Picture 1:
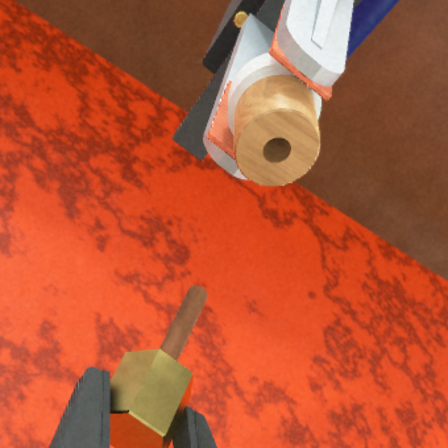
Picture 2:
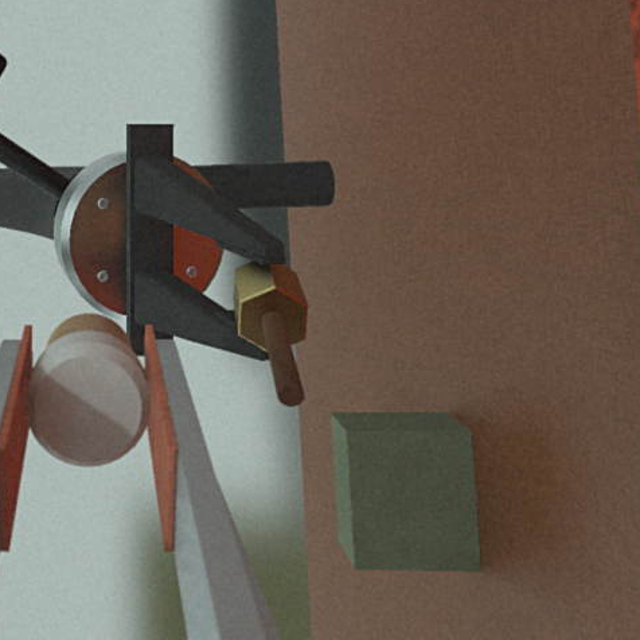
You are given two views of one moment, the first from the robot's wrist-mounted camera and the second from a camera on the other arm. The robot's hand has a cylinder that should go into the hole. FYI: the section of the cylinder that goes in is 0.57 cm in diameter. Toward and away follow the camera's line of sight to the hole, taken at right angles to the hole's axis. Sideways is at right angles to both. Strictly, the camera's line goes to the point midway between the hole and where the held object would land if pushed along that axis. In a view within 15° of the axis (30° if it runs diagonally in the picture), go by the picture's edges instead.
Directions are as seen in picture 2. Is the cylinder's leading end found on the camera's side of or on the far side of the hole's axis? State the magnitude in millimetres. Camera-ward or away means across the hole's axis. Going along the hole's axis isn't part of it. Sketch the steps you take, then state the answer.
Picture 2: tip at (291, 396), hole at (88, 356)
Picture 1: tip at (198, 292), hole at (276, 150)
Let g be the gap along the axis, d the offset away from picture 2's camera, and s the offset to the right in picture 2
s ≈ 36.2 mm
In picture 2 it looks -7.3 mm out along the axis: 0.35 g - 0.85 d + 0.38 s = -7.3
In picture 1 it looks 32.3 mm out along the axis: 0.53 g + 0.79 d + 0.32 s = 32.3
Solving: g = 1.3 mm, d = 25.3 mm
Answer: far side, 25.3 mm

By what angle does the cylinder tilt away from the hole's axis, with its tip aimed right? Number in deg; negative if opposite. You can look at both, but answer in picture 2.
-15

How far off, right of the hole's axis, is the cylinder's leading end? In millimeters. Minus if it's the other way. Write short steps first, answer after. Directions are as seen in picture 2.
Tip at (291, 396), hole at (88, 356)
Gap along the axis ≈ 1.3 mm
Pushed straight in, it lands at (293, 399)
Its miss has a component of 171.0 px right
Scale that way ≈ 4.72 px/mm
Offset = 171.0 / 4.72 = 36.2 mm
Answer: 36.2

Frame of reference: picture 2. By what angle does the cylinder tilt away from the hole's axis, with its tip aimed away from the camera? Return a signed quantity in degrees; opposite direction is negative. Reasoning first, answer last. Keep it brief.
Tip at (291, 396)
50 mm back along its center line: (264, 286)
If it were straight, that would be at (232, 323)
The difference has a component of 24.9 px towards the camera
At about 3.32 px/mm, that's 24.9 / 3.32 = 7.5 mm
Its back end leans asin(7.5 / 50) = 9° that way, so its tip points away from the camera
Answer: 9

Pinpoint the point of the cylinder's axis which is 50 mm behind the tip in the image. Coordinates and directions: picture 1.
(129, 435)

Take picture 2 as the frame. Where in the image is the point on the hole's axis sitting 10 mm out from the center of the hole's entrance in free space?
(89, 340)

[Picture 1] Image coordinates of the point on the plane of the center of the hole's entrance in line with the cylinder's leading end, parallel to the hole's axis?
(198, 289)
